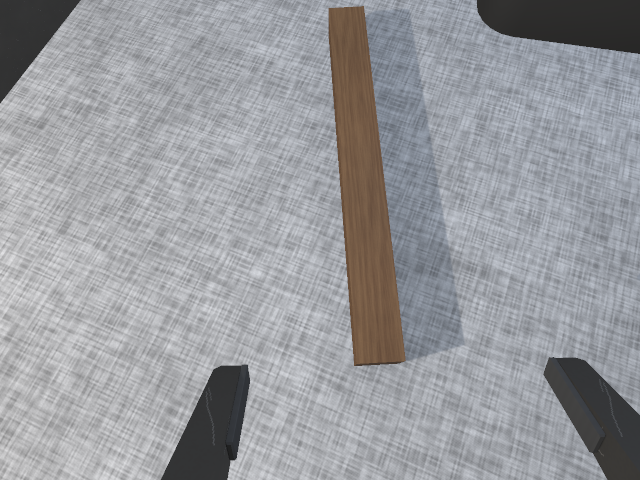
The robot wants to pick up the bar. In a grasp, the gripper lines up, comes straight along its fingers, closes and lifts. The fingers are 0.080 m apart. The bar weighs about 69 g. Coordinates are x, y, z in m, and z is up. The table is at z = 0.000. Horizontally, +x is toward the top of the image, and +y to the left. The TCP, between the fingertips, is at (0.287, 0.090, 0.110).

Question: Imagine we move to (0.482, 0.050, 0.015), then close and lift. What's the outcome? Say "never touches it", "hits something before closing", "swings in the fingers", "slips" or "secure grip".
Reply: hits something before closing
